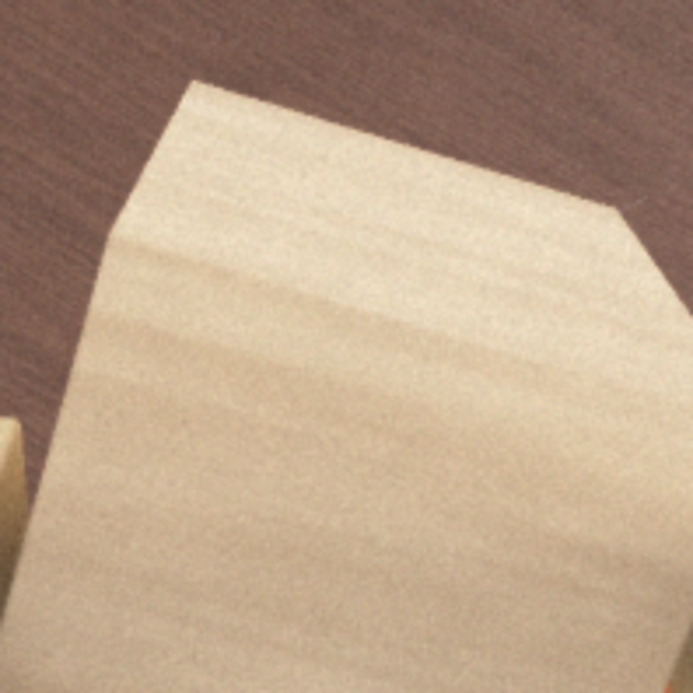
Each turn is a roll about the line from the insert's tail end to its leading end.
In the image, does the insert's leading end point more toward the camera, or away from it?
Away
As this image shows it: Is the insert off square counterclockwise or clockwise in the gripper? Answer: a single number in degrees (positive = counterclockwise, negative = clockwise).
-17
